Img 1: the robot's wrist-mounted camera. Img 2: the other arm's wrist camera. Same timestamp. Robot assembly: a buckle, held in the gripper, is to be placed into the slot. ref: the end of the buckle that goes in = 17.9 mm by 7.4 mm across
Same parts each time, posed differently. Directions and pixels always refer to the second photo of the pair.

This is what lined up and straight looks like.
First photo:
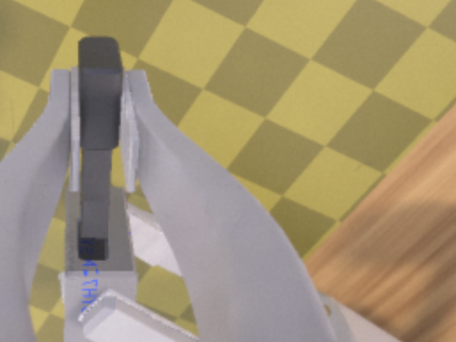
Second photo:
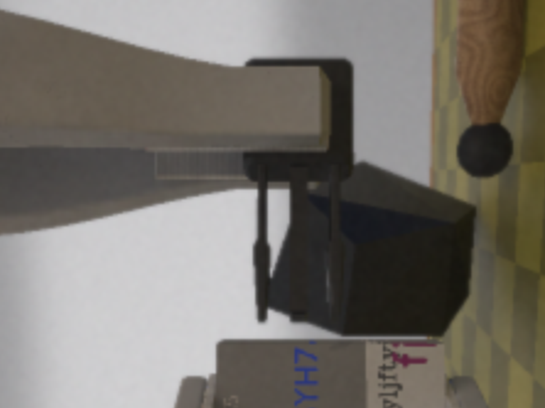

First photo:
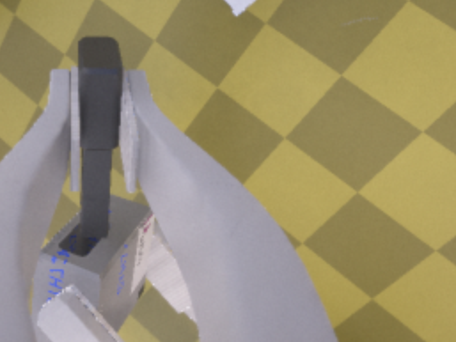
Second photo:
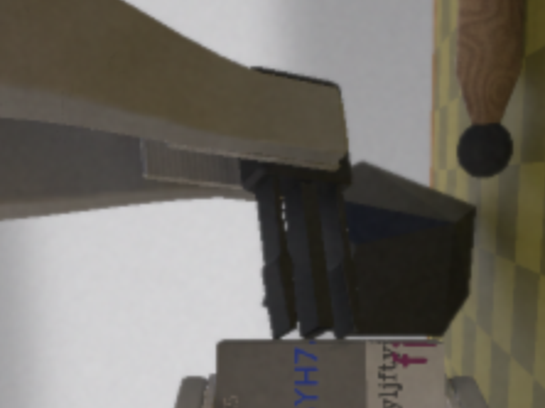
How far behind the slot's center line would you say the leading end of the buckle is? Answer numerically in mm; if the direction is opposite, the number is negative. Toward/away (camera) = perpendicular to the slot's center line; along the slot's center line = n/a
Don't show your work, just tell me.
0
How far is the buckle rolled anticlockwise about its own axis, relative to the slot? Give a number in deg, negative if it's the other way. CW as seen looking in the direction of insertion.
28
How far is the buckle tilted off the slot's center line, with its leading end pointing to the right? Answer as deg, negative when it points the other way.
7
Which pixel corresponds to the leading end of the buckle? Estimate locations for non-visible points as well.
(317, 334)

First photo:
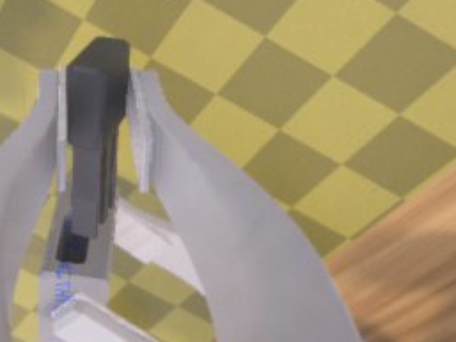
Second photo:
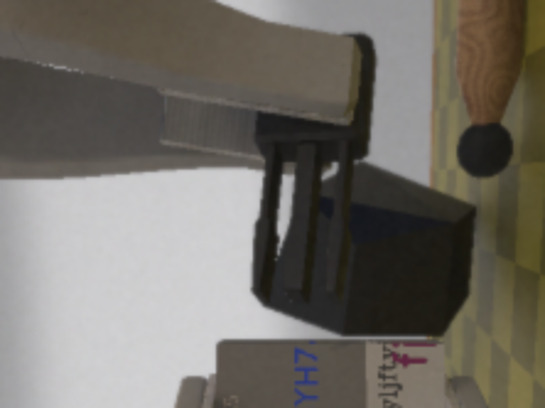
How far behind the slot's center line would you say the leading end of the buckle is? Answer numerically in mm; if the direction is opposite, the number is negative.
-5
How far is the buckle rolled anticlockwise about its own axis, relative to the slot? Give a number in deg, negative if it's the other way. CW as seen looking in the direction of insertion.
-14
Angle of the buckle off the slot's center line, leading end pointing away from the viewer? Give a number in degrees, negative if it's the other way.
-2
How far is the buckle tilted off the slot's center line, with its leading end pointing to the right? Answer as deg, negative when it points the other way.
-5
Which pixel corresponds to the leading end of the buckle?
(296, 297)
